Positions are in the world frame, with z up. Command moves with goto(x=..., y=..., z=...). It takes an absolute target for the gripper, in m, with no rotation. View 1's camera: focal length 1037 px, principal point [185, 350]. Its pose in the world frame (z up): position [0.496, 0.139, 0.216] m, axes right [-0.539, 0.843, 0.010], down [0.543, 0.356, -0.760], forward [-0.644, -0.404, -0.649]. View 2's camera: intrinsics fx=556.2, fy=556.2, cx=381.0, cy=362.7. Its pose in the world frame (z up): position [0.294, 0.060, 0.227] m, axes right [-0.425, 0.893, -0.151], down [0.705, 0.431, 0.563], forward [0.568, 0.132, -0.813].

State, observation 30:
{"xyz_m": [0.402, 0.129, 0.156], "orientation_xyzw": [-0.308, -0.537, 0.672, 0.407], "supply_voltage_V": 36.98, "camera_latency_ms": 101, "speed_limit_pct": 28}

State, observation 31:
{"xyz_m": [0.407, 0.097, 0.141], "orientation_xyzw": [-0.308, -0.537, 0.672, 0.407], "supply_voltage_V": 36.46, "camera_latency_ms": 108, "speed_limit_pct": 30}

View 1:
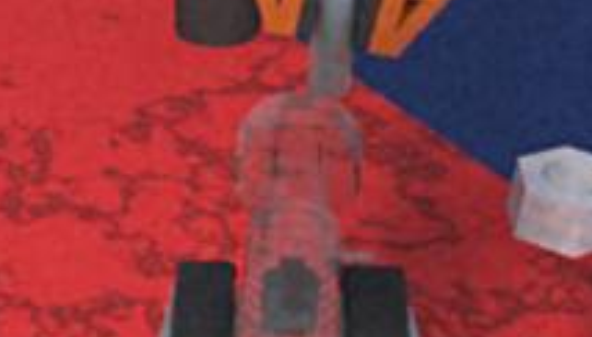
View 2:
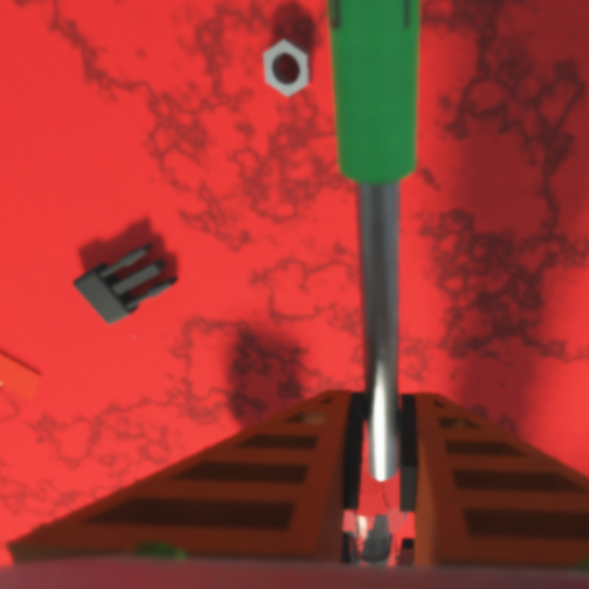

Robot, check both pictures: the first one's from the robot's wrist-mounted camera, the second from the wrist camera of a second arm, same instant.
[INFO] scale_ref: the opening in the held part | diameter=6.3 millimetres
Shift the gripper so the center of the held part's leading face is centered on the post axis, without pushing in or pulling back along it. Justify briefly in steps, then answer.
Now at [0.407, 0.097, 0.141]
Move by [-0.001, 0.003, 0.004]
x: 0.407 - 0.001 = 0.406
y: 0.097 + 0.003 = 0.100
z: 0.141 + 0.004 = 0.145
=> goto(x=0.406, y=0.100, z=0.145)
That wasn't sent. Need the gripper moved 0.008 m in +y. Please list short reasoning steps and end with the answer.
Now at [0.407, 0.097, 0.141]
Move by [0.000, 0.008, 0.000]
x: 0.407 + 0.000 = 0.407
y: 0.097 + 0.008 = 0.105
z: 0.141 + 0.000 = 0.141
=> goto(x=0.407, y=0.105, z=0.141)
